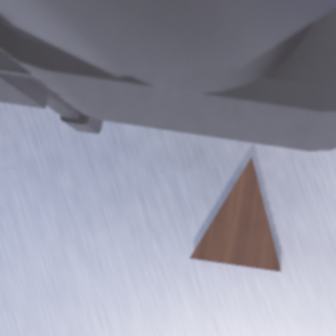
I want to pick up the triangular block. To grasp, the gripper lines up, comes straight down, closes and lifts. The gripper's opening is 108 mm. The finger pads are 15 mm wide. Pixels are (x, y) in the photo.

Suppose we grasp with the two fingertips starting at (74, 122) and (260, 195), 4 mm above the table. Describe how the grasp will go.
A finger hits the triangular block on the way in.
